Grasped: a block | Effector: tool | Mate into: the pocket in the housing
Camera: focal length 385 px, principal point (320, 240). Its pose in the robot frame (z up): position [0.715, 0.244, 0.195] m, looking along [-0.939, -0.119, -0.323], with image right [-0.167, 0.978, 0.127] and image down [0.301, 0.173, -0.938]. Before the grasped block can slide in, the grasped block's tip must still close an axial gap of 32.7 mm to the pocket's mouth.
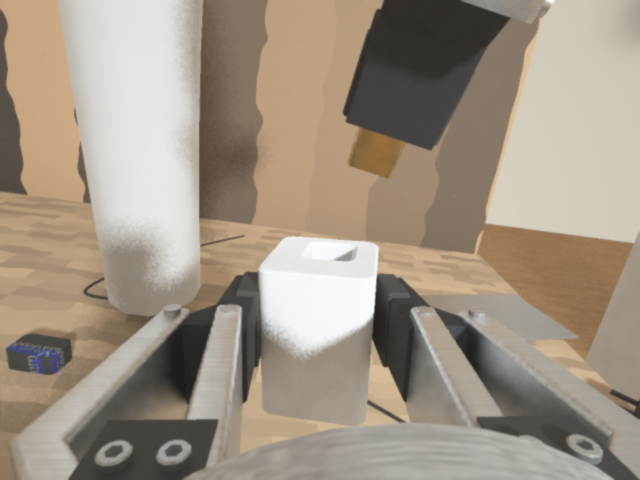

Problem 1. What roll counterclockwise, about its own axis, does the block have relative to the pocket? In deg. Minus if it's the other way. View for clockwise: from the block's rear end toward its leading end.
2
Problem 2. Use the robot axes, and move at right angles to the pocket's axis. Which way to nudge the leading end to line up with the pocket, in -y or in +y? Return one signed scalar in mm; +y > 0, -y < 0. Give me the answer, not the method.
-12.3
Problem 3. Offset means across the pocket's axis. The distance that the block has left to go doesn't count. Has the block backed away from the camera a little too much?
No
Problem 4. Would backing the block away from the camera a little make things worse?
No
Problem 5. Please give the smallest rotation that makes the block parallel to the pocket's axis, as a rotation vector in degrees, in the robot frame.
[17, -23, -2]
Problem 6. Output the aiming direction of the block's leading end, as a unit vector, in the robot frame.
[-0.39, -0.20, -0.90]
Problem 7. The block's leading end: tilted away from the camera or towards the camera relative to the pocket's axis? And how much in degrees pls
Away, 25°
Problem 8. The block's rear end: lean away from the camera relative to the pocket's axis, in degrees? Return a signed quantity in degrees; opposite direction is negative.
-25
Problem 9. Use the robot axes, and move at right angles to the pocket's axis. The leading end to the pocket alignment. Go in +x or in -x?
-x
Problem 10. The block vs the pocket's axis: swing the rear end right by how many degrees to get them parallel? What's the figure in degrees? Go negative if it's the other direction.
-15
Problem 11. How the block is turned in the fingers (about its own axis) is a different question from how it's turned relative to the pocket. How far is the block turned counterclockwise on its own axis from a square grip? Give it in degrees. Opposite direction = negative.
0
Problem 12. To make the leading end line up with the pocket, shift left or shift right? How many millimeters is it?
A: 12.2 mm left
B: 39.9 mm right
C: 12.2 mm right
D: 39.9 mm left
A
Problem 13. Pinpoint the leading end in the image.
(370, 160)
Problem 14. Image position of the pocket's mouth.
(330, 250)
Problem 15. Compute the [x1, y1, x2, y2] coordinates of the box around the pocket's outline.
[305, 242, 354, 260]
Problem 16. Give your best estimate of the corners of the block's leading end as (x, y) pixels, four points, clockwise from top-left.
(352, 143), (393, 156), (390, 179), (346, 165)
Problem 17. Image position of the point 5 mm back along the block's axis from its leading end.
(376, 147)
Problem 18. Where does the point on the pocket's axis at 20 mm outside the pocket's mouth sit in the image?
(332, 196)
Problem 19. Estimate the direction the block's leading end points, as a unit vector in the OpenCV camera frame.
[-0.24, 0.69, 0.68]
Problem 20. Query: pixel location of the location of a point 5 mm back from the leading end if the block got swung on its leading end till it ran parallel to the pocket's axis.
(371, 145)
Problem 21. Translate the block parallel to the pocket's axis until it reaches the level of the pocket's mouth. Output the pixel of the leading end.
(364, 255)
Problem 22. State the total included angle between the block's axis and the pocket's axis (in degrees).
29°
